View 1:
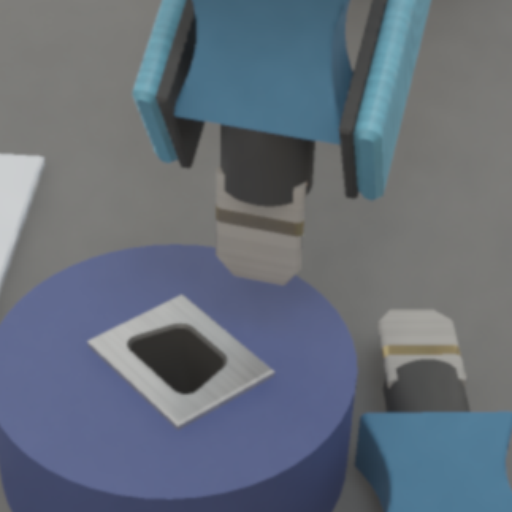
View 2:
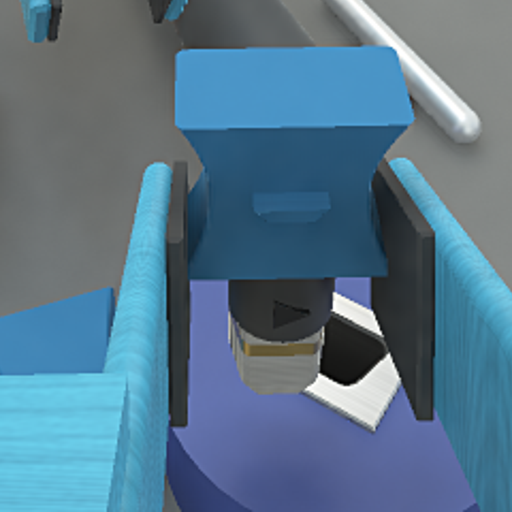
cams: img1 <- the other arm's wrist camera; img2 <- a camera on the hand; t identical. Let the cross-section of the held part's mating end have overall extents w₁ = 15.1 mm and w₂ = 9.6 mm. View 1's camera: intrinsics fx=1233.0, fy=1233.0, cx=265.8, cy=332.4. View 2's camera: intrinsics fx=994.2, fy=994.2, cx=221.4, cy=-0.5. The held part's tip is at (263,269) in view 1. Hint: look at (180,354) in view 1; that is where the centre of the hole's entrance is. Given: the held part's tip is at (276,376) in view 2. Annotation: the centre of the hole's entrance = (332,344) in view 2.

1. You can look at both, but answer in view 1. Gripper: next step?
Twist the held part 34° clockwise, as seen from its tail end. Shift the held part 14.5 mm to the left and 9.8 mm toward the viewer. Then guide it straight in.
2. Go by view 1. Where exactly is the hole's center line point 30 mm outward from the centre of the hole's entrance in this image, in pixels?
(177,216)
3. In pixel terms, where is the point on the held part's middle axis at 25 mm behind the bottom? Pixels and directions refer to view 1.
(267,149)
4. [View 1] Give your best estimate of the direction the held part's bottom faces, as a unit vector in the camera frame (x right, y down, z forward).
[-0.03, 0.75, 0.67]
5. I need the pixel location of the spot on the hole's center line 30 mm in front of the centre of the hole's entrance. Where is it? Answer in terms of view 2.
(343,229)
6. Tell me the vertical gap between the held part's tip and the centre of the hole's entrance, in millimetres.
11.4 mm
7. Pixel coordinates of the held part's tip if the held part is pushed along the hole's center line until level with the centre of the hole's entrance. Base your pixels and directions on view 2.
(274,416)
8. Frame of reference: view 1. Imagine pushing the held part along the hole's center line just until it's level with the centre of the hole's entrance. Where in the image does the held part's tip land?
(261,318)
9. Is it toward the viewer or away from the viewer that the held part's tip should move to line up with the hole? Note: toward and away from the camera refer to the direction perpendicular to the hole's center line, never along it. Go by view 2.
away
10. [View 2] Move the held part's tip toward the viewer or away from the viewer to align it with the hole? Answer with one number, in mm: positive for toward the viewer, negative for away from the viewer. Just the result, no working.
-15.1
